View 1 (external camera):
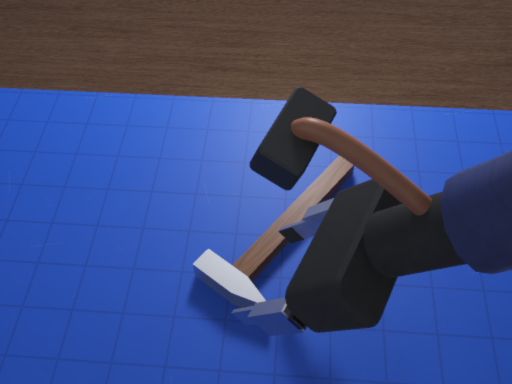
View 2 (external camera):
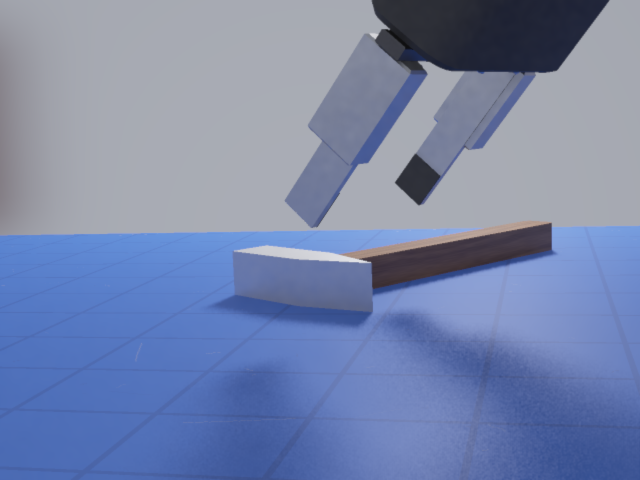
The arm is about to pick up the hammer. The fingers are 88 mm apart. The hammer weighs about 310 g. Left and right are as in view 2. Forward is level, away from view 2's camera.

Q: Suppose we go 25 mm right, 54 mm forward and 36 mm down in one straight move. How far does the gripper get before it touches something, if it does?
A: About 39 mm
